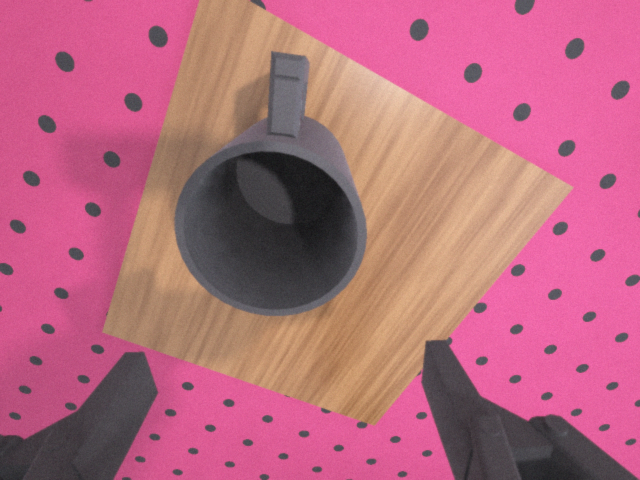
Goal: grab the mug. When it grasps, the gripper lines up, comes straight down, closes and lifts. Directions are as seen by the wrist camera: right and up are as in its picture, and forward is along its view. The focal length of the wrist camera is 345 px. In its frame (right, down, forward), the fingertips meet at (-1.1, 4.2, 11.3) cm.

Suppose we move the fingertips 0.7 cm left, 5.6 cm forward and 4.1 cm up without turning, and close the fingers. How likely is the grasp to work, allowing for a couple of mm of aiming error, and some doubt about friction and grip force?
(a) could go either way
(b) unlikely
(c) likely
c

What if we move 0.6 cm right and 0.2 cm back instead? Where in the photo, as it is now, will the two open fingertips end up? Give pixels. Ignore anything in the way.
(167, 375) and (442, 364)

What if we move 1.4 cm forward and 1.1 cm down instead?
(170, 387) and (411, 378)

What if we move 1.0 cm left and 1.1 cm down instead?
(122, 407) and (393, 397)

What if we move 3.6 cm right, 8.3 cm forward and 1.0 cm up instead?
(286, 300) and (443, 293)

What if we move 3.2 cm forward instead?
(188, 344) and (400, 335)

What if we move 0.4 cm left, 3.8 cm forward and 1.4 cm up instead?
(185, 306) and (388, 298)

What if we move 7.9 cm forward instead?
(221, 318) and (380, 311)
